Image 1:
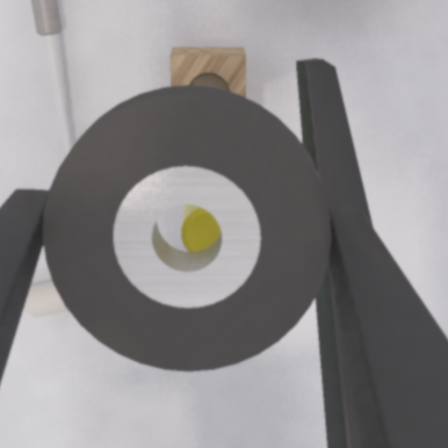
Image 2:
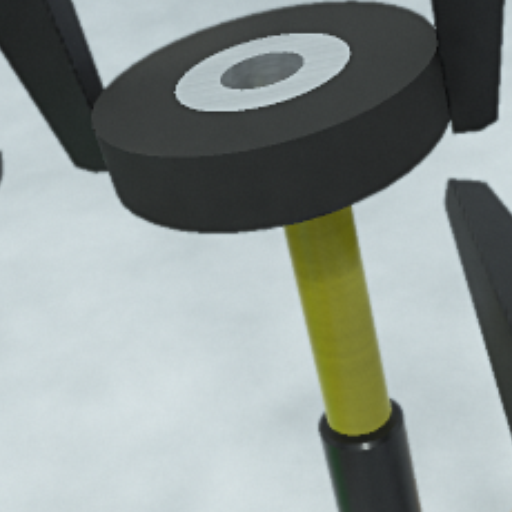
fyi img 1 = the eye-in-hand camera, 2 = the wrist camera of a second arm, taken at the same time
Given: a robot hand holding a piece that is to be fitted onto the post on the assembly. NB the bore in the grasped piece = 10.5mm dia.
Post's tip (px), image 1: (209, 235)
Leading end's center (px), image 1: (190, 220)
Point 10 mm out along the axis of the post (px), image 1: (209, 253)
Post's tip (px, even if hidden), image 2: (304, 157)
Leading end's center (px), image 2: (281, 144)
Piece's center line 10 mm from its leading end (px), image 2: (262, 72)
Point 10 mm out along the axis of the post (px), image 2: (289, 84)
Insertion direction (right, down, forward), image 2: [0.19, 0.86, 0.48]
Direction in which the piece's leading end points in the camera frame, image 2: [0.23, 0.85, 0.47]
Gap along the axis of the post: 0.1 cm
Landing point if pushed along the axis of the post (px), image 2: (282, 150)
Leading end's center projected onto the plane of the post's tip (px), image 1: (190, 218)
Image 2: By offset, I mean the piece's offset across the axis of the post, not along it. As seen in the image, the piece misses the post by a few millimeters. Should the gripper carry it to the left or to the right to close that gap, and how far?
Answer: To the right, 2 mm
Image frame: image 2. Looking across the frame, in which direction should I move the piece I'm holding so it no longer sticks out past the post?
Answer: To the right.
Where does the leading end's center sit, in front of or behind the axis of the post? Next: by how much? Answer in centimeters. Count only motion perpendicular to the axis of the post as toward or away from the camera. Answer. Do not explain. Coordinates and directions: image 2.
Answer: Behind, 0.3 cm
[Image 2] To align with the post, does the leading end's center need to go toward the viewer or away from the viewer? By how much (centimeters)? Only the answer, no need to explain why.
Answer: Toward, 0.3 cm
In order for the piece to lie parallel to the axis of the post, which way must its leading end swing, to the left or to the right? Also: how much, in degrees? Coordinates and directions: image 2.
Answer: Left, 2 deg
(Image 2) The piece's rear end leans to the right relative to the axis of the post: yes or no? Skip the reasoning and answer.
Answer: No
